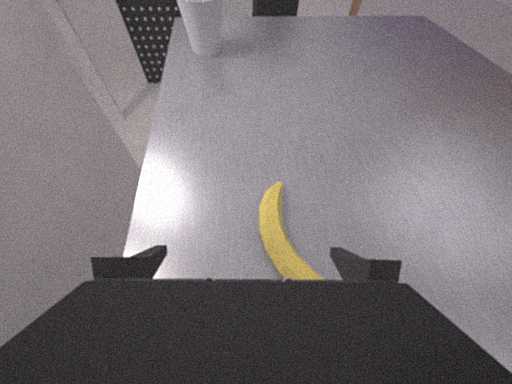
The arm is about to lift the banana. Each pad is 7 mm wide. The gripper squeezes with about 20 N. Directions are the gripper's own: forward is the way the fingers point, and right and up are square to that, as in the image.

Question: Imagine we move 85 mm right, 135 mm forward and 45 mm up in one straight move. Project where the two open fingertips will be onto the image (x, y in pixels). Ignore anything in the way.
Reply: (274, 168) and (361, 169)

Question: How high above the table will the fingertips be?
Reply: 19 mm

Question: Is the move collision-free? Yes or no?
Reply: Yes

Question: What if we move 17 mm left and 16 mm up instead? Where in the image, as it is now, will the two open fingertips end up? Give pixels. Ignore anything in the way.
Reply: (139, 226) and (306, 228)

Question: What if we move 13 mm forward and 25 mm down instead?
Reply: (175, 272) and (321, 273)

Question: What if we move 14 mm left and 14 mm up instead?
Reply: (144, 228) and (311, 230)

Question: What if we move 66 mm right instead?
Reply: (266, 250) and (425, 252)

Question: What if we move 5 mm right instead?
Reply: (175, 249) and (337, 251)

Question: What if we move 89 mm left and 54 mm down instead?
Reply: (44, 319) and (200, 319)

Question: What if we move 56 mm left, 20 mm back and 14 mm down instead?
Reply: (59, 286) and (247, 287)
